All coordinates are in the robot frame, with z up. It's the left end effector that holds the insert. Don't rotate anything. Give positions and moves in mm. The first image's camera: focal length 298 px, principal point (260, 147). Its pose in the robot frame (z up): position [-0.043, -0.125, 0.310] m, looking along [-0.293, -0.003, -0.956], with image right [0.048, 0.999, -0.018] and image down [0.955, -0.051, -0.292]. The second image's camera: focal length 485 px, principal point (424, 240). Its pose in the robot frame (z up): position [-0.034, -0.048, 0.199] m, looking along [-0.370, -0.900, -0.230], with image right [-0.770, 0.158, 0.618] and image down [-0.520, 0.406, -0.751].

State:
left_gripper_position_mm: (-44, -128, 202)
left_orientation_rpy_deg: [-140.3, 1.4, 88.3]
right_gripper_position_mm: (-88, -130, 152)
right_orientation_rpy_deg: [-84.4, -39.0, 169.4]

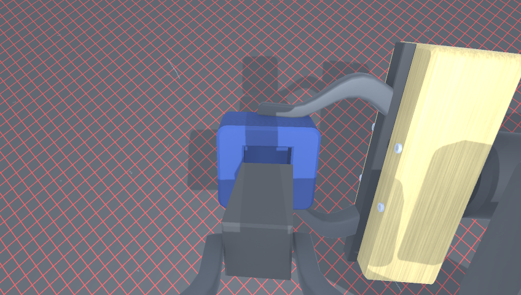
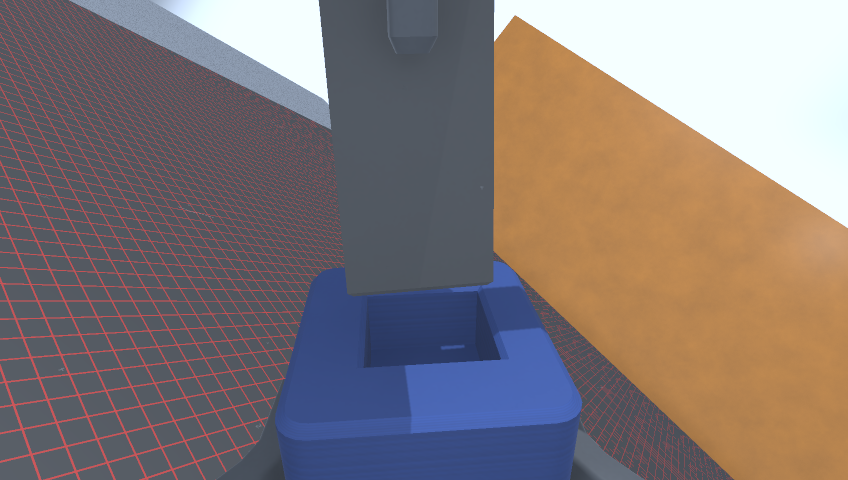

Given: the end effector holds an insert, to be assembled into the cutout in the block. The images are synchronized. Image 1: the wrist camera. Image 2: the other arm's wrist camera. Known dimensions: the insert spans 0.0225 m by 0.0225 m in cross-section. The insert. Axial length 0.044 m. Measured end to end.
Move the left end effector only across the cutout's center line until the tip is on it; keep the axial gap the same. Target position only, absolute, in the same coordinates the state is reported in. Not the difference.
(-46, -128, 203)

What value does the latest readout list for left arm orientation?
[-140.3, 1.4, 88.3]

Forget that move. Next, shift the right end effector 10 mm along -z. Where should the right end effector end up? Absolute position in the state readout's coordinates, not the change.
(-88, -130, 142)
